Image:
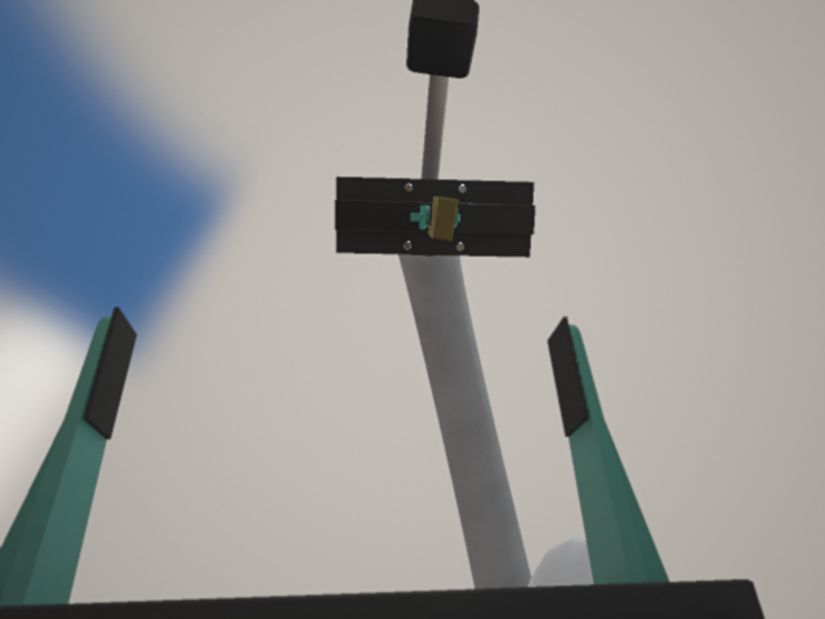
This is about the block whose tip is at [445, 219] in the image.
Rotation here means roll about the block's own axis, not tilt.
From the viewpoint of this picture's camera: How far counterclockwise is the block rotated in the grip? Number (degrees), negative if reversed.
-7
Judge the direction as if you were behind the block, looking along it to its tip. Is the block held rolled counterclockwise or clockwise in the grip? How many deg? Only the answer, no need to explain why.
7° counterclockwise
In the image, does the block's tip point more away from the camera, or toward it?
toward
